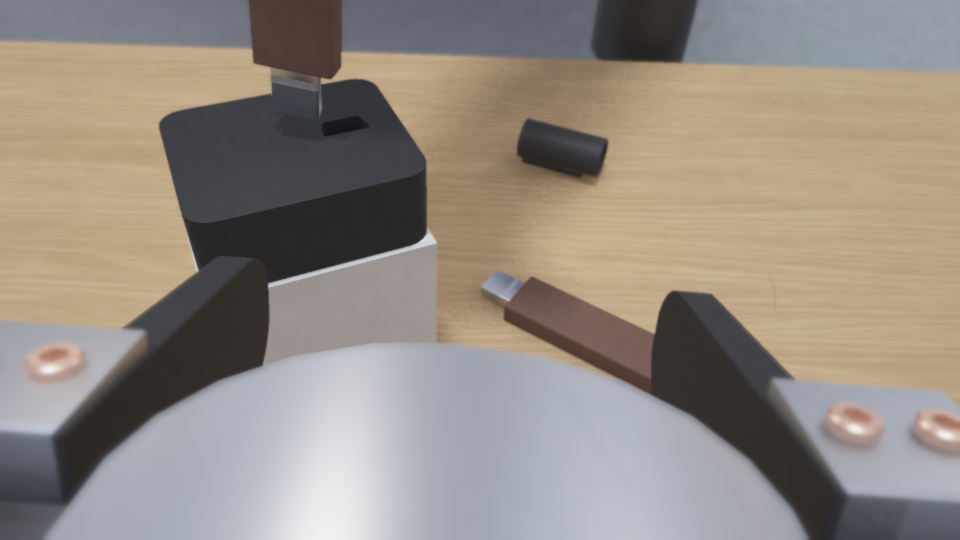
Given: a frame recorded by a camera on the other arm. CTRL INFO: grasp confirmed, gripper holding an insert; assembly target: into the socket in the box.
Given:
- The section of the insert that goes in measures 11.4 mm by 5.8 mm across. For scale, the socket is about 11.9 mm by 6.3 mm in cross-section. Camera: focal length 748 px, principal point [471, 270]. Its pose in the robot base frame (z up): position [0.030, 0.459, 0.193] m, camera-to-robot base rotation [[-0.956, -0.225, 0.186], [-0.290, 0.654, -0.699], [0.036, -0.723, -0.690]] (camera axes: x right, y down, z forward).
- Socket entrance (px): [343, 125]
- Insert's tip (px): [299, 111]
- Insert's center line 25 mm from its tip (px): [296, 9]
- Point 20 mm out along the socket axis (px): [336, 51]
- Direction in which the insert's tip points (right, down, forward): [-0.12, 0.74, 0.66]
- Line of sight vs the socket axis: 57°
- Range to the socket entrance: 19.3 cm
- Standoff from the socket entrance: 6.5 mm
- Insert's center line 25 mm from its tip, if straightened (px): [285, 11]
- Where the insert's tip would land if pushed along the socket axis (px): [302, 135]
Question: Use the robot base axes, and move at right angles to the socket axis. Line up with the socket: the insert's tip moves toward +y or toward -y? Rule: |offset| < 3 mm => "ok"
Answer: -y
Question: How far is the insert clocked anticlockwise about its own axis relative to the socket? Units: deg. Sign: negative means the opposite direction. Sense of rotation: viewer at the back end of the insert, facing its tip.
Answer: -35
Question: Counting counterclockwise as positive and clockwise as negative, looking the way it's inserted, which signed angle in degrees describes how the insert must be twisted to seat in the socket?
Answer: 35°
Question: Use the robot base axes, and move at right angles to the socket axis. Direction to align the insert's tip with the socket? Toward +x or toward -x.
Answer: -x
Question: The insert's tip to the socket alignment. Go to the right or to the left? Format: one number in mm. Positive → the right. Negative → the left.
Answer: 10.2
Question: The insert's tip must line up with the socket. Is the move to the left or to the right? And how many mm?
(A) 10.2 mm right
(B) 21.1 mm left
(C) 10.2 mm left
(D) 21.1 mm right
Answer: A
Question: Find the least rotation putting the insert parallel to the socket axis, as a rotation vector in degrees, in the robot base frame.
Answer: [-4, 4, 0]
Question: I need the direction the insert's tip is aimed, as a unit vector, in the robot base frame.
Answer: [0.07, 0.06, -1.00]
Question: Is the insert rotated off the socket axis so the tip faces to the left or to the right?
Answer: Left
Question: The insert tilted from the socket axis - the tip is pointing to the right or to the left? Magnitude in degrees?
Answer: Left, 5°
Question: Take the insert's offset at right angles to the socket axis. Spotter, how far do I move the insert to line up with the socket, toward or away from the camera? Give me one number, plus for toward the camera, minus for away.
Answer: -2.7 mm
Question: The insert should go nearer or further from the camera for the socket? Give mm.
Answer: Further, 2.7 mm.
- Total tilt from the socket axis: 5°
